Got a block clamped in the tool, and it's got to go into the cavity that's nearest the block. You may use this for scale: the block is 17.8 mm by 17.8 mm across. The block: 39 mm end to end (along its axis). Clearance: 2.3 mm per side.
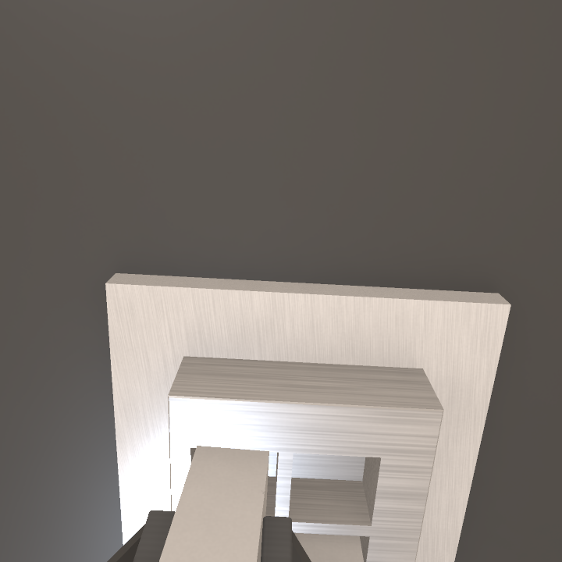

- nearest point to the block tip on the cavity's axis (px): [232, 495]
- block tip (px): [232, 477]
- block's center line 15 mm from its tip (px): [222, 525]

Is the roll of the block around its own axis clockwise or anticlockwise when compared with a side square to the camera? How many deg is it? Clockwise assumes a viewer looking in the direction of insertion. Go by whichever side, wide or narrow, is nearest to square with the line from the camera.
8 deg anticlockwise

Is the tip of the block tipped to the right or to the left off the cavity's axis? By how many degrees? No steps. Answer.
2 deg right
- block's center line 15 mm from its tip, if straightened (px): [225, 526]
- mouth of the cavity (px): [233, 485]
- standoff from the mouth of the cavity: 3.3 mm
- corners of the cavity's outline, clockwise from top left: [190, 447], [278, 452], [274, 521], [191, 516]
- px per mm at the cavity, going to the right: 3.8
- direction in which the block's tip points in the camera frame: [0.06, -0.33, 0.94]

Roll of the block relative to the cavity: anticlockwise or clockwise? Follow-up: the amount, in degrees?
0 deg

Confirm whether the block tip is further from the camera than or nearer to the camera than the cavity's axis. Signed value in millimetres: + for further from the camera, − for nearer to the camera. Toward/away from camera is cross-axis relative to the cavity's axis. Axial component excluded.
-5.4
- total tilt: 2 deg
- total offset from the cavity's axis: 5.5 mm
